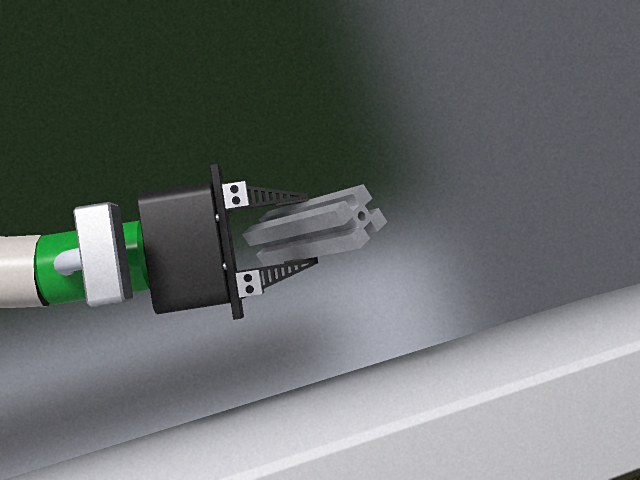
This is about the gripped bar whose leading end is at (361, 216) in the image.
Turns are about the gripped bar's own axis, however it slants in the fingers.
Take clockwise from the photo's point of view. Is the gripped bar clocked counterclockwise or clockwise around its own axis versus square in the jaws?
counterclockwise

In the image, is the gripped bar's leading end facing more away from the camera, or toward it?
toward
